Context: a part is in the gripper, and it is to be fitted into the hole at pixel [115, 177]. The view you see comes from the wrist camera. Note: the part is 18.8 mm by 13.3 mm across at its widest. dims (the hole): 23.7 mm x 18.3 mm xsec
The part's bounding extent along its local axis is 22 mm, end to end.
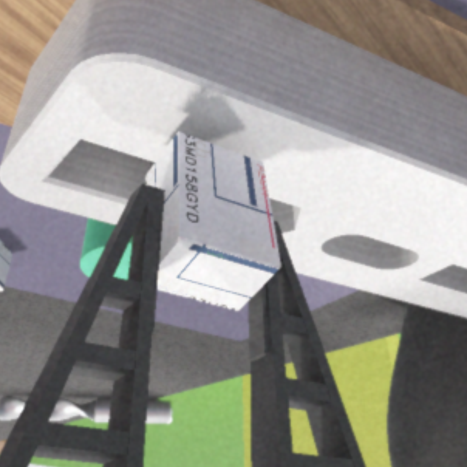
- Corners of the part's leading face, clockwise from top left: [178, 130], [263, 161], [228, 202], [145, 175]
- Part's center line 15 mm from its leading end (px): [208, 238]
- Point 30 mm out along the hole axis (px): [91, 339]
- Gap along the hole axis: 4.3 mm
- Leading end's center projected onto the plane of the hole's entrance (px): [205, 148]
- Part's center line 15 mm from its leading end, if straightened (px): [202, 247]
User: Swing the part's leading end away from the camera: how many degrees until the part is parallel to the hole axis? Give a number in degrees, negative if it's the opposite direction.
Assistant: -12
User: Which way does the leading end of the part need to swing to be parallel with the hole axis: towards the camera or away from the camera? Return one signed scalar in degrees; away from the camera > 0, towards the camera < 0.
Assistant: -12
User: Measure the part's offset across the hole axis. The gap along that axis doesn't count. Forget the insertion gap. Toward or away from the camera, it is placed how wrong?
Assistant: Too much toward the camera
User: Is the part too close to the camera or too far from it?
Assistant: Too close
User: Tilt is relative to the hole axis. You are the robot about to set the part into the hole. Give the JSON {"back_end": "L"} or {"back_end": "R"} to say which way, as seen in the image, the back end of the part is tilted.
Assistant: {"back_end": "R"}
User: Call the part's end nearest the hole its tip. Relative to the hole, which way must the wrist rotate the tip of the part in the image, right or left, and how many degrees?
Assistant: Right, 3 degrees
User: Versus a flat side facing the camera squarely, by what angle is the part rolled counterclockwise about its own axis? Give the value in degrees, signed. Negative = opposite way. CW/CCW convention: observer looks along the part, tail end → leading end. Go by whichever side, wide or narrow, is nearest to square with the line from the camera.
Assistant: -32
